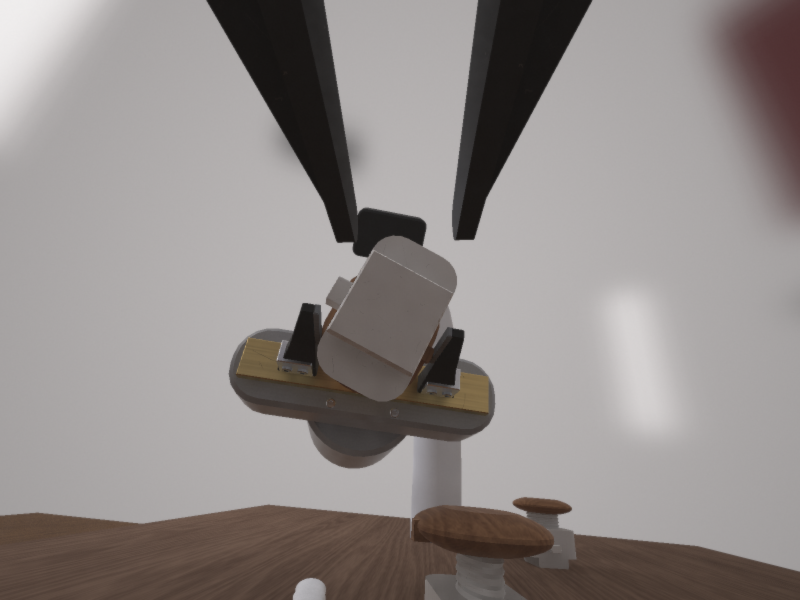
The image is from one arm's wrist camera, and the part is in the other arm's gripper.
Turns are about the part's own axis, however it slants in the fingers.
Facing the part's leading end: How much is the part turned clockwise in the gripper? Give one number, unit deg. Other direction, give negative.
+19

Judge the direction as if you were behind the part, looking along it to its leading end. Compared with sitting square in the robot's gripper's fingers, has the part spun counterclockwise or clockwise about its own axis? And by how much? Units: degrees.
counterclockwise, 19°
